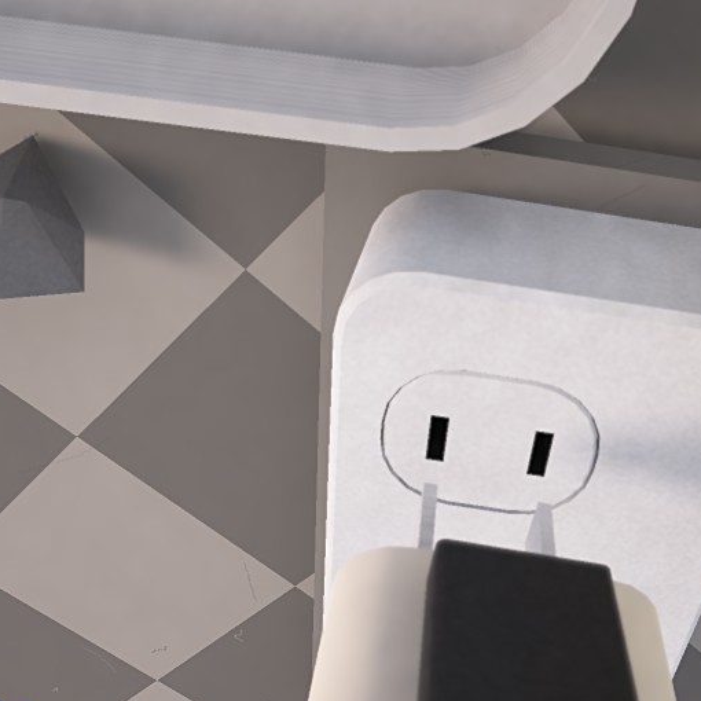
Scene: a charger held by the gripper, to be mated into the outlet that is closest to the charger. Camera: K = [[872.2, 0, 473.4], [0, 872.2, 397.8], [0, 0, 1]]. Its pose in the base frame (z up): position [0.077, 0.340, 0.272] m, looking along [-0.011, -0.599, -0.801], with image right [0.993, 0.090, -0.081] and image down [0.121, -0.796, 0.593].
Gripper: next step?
Swing the charger's tail end 4° to the left and 4° further from the camera, pivoting on its tip. Turn it 4° anticlockwise, as seen from its tail end. Then slide it straight in.
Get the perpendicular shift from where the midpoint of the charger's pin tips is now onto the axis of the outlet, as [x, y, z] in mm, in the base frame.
[-0.1, 0.0, 0.0]
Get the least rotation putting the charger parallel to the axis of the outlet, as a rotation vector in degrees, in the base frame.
[4, -3, 0]
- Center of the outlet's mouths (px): [488, 446]
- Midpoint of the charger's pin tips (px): [482, 512]
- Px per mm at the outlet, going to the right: 8.2
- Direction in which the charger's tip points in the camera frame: [0.01, -0.55, 0.84]
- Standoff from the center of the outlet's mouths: 11.5 mm
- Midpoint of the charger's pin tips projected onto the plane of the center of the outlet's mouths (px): [489, 446]
